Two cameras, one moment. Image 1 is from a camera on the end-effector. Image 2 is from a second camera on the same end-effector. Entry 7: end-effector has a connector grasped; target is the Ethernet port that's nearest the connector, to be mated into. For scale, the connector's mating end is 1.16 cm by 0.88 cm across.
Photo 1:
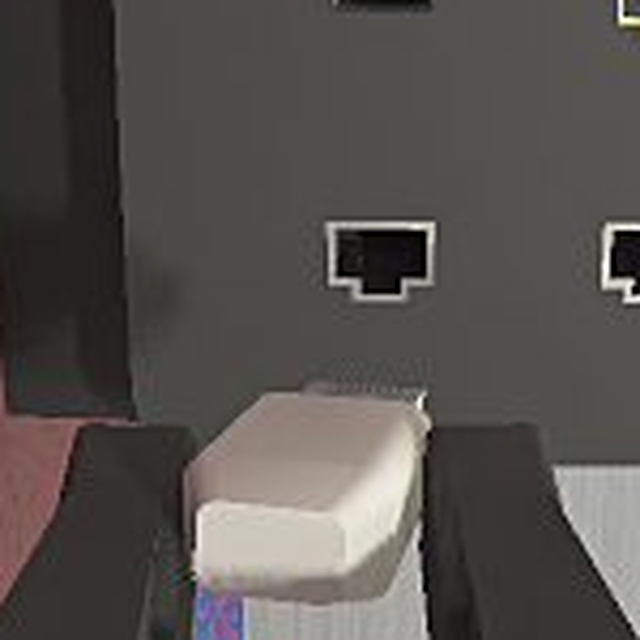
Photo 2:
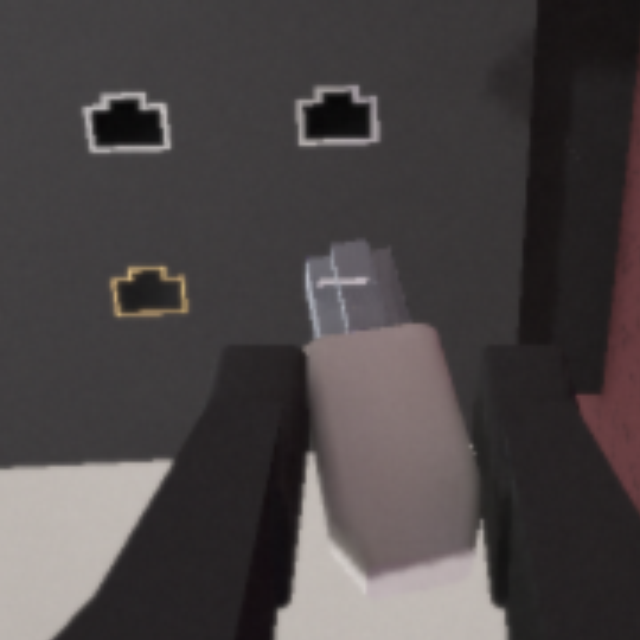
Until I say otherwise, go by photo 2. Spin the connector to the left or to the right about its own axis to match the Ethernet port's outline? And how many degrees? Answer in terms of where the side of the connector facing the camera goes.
Left, 1°
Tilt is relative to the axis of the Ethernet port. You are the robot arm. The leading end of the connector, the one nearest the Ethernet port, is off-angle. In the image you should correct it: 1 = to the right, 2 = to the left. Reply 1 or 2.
1
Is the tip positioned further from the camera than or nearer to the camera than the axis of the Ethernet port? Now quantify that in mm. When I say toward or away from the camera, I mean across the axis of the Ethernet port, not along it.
Nearer, 0.4 mm
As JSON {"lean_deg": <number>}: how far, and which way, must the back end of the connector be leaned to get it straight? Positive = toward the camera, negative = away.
{"lean_deg": 13}
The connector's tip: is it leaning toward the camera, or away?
toward
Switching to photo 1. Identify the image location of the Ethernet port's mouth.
x=380, y=253
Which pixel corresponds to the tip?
x=367, y=415
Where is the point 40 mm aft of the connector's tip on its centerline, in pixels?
x=279, y=538
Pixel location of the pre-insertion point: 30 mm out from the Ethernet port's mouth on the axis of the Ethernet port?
x=376, y=348
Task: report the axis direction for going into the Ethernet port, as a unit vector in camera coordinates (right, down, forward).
[0.06, -0.26, 0.96]
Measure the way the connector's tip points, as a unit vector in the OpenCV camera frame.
[0.21, -0.03, 0.98]
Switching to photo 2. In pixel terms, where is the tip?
x=347, y=268
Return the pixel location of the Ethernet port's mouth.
x=337, y=121
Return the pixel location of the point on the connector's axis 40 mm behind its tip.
x=412, y=542
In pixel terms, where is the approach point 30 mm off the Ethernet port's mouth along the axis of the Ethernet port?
x=341, y=210
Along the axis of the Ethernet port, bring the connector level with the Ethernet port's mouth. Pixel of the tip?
x=341, y=119
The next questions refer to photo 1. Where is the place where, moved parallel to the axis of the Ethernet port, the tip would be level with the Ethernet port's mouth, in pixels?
x=375, y=256
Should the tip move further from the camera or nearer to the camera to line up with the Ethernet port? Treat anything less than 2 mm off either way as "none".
none
